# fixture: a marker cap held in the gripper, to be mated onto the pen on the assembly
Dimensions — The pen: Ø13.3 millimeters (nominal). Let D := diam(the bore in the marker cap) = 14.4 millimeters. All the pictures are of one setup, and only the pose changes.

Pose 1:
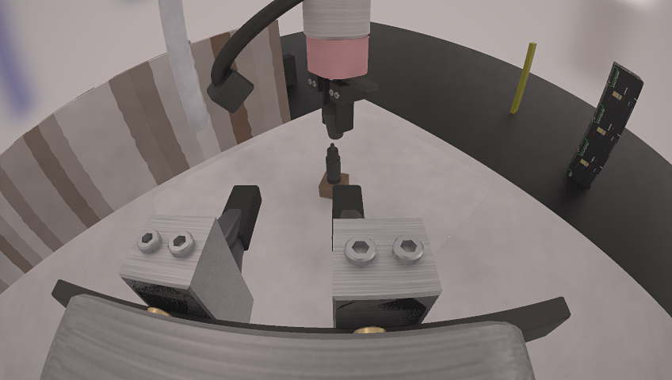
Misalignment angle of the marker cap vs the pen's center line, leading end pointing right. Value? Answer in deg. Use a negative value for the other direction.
+5.8

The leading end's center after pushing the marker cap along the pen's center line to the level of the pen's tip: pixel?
[336, 142]

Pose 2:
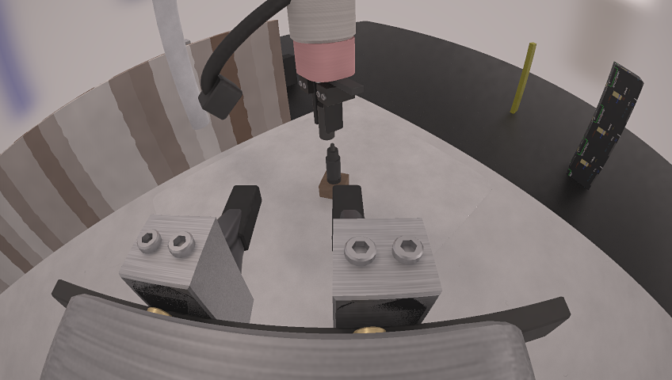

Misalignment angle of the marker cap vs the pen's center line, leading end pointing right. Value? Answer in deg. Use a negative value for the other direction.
-0.7

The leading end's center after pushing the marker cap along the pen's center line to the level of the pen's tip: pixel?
[327, 143]

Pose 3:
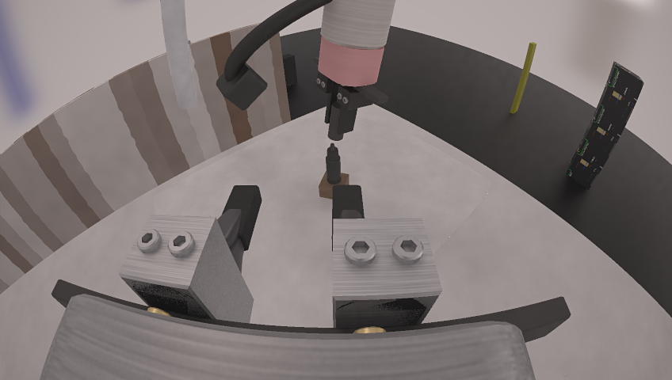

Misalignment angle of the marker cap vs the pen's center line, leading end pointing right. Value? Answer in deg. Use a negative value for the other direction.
-9.1

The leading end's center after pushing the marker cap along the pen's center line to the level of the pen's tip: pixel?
[335, 143]

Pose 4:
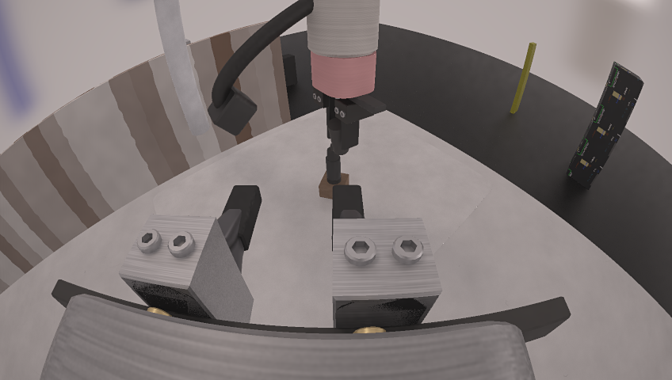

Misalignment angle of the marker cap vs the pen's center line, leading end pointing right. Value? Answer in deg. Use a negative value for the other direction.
+5.9

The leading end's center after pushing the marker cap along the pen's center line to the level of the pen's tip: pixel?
[341, 150]

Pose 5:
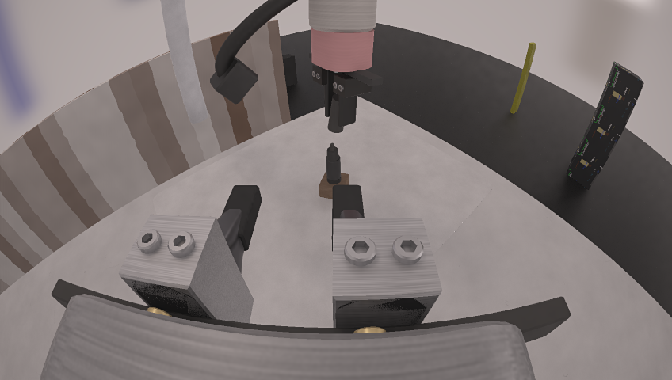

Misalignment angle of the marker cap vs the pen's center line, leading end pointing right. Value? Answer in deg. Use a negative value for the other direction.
-9.7

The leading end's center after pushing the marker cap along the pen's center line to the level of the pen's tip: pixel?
[336, 142]

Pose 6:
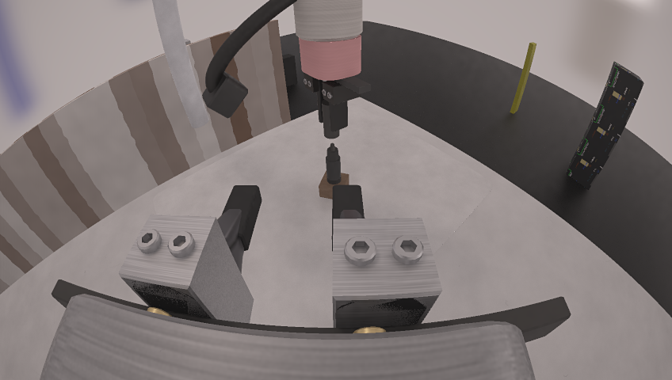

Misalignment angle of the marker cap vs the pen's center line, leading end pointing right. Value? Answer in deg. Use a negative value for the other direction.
0.0

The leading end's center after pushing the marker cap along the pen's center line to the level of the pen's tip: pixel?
[332, 144]
